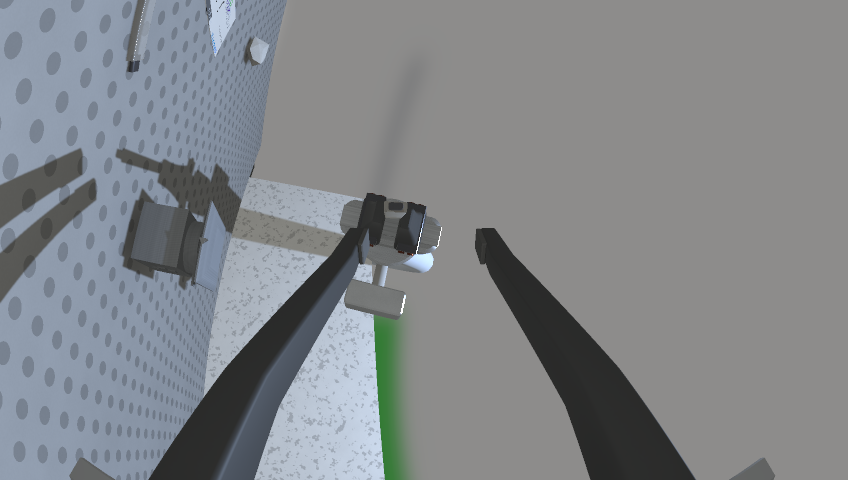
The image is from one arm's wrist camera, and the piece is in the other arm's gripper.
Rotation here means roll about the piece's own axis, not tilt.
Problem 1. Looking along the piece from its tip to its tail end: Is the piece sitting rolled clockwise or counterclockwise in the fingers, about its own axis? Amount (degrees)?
10.3° counterclockwise
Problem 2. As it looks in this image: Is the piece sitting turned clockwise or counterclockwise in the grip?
Counterclockwise
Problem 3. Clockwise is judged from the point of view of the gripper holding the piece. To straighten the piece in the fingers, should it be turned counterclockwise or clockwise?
Counterclockwise
